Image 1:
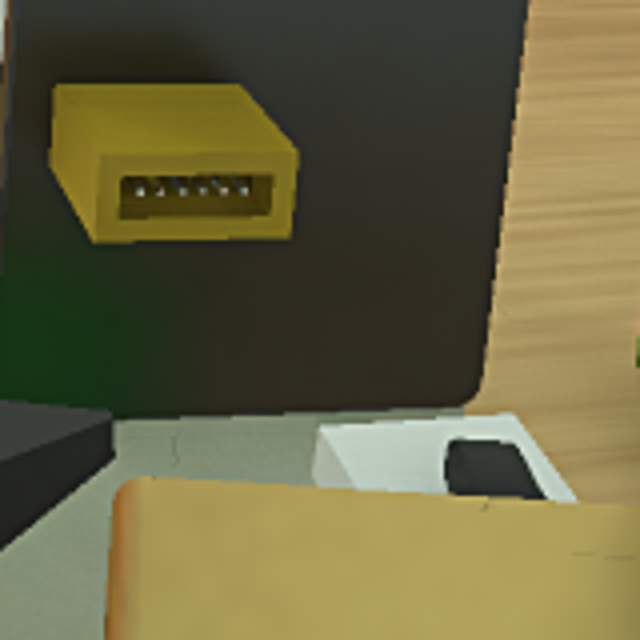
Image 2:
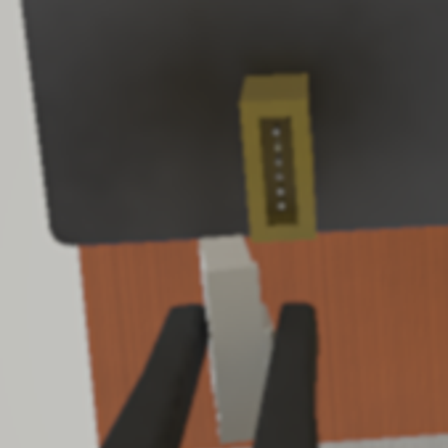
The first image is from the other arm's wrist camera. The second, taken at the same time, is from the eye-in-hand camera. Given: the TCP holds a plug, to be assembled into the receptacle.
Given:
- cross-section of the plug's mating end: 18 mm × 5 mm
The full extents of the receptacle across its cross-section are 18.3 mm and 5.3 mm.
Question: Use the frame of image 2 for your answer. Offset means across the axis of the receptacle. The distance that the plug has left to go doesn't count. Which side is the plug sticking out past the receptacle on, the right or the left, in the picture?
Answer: left
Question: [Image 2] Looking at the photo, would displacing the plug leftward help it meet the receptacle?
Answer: No
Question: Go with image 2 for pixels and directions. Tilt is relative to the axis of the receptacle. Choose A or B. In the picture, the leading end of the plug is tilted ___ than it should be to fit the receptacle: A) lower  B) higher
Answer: A
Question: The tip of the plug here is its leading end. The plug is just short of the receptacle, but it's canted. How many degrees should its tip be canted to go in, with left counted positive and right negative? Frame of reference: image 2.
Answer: -7°
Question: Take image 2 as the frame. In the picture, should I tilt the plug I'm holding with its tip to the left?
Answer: No
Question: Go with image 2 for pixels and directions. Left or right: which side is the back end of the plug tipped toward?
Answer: Right
